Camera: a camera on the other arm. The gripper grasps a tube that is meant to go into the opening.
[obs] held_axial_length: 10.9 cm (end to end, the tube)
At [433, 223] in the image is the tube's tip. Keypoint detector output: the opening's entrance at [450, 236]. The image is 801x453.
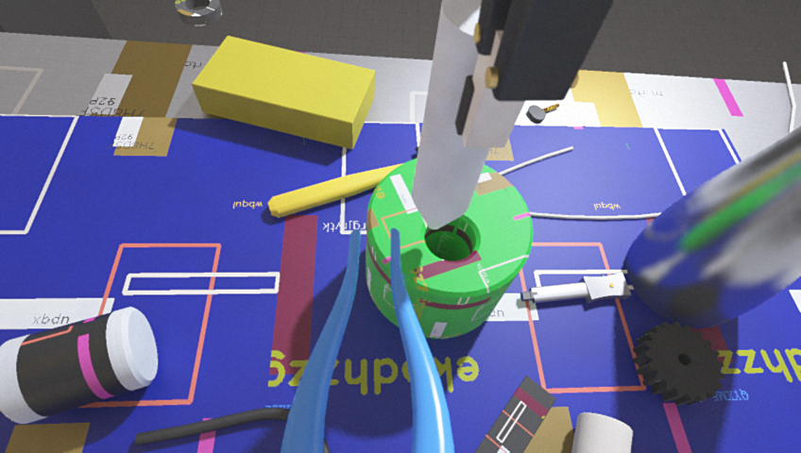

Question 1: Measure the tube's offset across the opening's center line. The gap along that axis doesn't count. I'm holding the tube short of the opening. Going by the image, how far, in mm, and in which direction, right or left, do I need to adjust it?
9.4 mm, right
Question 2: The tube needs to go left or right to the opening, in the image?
Right
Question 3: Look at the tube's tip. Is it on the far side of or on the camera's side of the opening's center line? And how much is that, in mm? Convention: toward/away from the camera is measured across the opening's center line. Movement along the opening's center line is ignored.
3.5 mm to the camera's side
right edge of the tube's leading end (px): [440, 225]
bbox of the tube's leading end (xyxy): [427, 218, 440, 229]
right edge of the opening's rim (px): [476, 243]
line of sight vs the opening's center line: 32°
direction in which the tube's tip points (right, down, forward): [-0.07, 0.52, 0.85]
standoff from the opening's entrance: 12.0 mm
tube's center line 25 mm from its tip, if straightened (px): [441, 192]
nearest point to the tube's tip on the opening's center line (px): [455, 223]
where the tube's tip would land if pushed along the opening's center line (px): [430, 236]
